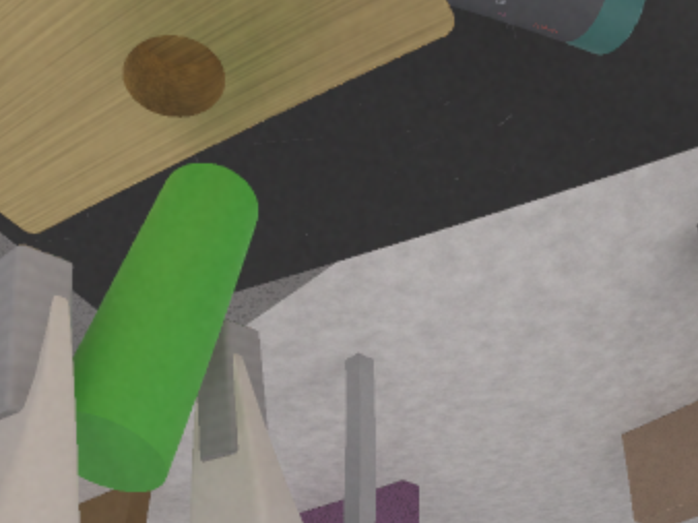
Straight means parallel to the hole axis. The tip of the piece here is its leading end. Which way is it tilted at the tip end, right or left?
right
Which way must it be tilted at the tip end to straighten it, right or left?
left
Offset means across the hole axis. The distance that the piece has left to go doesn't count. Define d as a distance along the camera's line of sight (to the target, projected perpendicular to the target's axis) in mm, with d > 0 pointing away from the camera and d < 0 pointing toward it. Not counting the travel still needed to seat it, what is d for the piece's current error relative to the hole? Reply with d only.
17
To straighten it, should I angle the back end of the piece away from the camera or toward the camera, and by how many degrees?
Away from the camera, 9 degrees
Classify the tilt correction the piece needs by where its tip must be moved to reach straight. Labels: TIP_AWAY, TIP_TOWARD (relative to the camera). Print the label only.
TIP_TOWARD
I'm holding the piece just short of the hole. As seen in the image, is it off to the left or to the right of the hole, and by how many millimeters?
To the right, 10 mm
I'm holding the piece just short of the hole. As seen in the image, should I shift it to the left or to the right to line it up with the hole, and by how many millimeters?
To the left, 10 mm
